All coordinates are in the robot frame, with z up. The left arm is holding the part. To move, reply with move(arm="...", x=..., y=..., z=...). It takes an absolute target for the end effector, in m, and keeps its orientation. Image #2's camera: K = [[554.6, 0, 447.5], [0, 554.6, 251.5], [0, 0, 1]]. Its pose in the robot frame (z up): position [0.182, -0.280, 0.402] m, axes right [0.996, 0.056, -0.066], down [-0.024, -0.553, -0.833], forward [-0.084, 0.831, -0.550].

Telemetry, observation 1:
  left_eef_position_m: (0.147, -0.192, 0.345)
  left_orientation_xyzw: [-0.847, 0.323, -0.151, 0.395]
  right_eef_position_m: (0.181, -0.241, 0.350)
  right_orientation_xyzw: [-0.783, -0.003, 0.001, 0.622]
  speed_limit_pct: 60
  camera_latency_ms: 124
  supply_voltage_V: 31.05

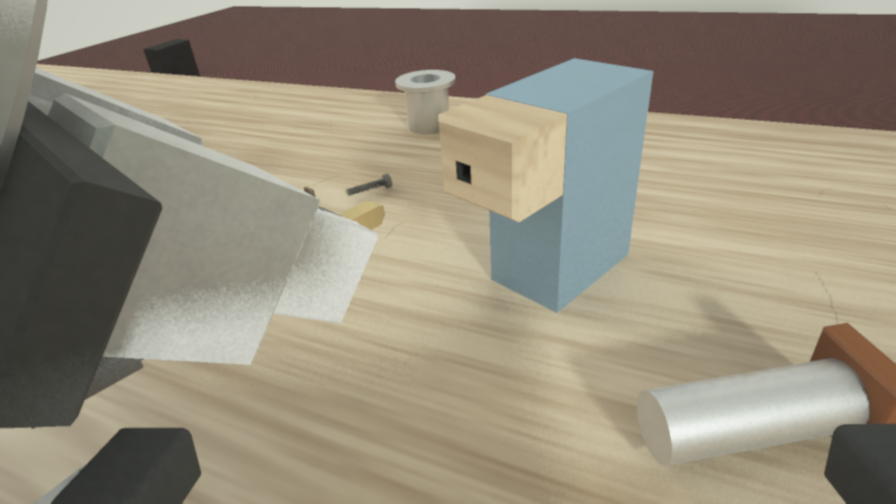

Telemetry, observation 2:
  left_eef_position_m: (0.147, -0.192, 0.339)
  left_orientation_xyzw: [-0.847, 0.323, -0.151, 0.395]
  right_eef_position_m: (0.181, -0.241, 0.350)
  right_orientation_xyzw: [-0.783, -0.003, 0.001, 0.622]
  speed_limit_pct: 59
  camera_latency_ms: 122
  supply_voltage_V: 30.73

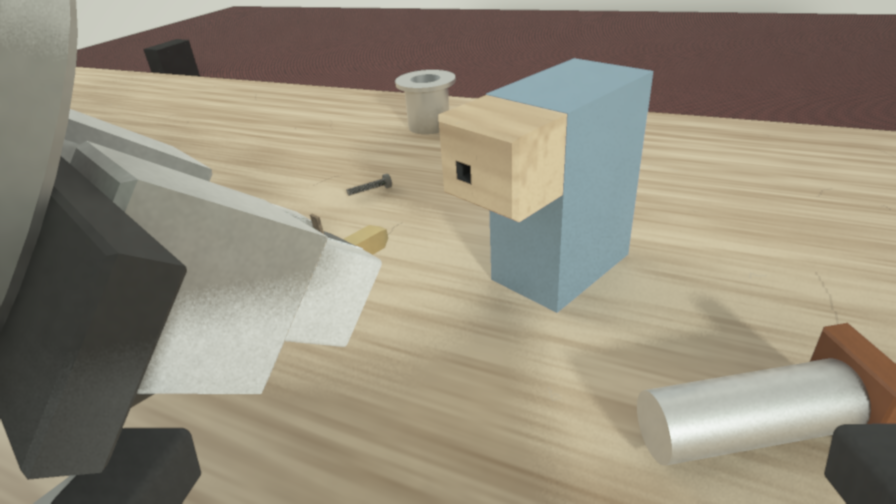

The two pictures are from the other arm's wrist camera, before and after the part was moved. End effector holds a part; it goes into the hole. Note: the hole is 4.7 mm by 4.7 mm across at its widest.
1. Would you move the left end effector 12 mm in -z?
move(arm="left", x=0.147, y=-0.192, z=0.327)
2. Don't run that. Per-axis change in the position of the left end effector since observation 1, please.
(0.000, 0.000, -0.006)
